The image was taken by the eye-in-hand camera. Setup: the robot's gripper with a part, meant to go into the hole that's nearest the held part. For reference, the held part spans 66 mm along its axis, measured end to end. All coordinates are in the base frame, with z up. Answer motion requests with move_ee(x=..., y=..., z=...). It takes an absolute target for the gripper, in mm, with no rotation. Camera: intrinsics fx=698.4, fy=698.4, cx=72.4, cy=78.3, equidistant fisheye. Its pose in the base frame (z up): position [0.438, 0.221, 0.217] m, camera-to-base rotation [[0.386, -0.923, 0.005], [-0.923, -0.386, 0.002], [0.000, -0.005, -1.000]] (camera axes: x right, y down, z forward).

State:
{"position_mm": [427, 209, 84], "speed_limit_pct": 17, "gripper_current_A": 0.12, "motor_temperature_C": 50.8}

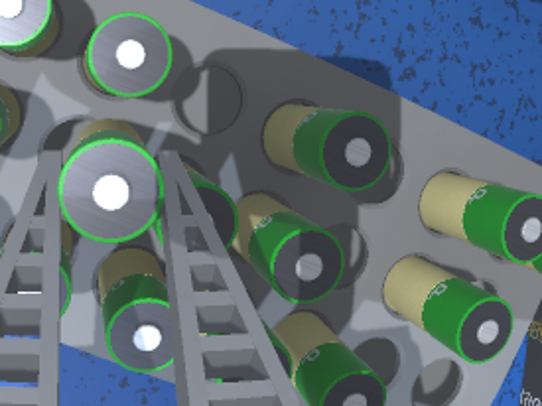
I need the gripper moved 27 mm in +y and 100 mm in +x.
move_ee(x=527, y=236, z=84)
